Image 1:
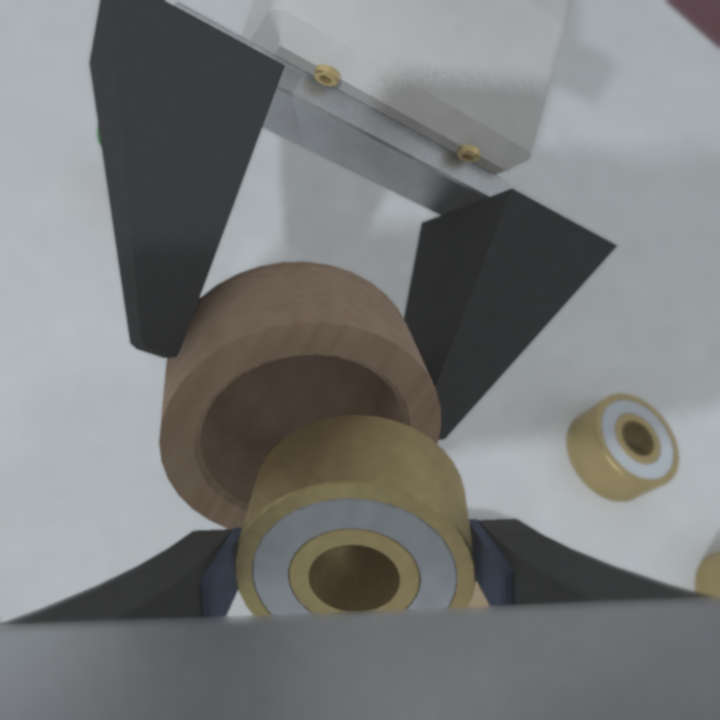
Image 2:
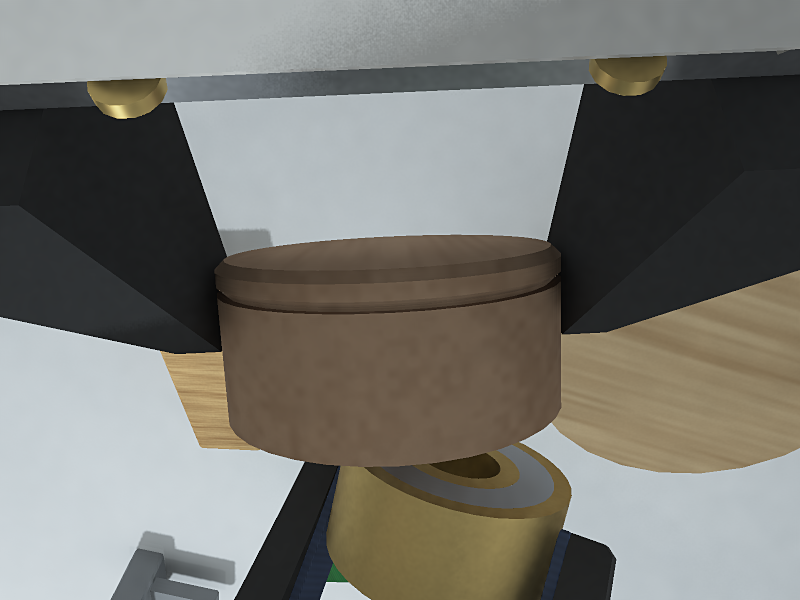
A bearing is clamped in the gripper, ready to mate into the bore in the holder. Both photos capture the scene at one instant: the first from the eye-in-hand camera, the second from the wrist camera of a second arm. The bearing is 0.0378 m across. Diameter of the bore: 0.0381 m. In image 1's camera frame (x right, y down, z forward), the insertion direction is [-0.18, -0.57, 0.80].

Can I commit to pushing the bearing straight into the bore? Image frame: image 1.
Not yet. Tilt the bearing's back end 11.8 degrees to the right and 8.9 degrees further from the camera, pivoting on its leading end. Shift the bearing 7.4 mm to the left and 6.8 mm nearer to the camera. Then slide it straight in.
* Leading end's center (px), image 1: [359, 504]
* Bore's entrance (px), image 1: [305, 442]
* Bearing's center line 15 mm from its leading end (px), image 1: [355, 565]
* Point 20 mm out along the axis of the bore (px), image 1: [319, 524]
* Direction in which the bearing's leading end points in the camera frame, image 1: [0.04, -0.47, 0.88]
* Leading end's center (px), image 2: [458, 457]
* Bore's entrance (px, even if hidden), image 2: [395, 396]
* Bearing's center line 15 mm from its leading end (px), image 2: [438, 539]
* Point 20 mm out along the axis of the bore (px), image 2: [400, 511]
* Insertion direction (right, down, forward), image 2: [-0.05, -0.98, -0.17]
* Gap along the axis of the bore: 11.5 mm
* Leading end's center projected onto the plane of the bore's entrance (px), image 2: [456, 391]
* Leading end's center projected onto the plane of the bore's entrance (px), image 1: [349, 460]

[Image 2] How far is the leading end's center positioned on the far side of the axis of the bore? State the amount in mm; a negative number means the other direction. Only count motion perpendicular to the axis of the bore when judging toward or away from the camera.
1.6

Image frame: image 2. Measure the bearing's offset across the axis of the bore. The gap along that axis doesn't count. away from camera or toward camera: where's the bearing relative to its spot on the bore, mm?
away from camera, 1.6 mm
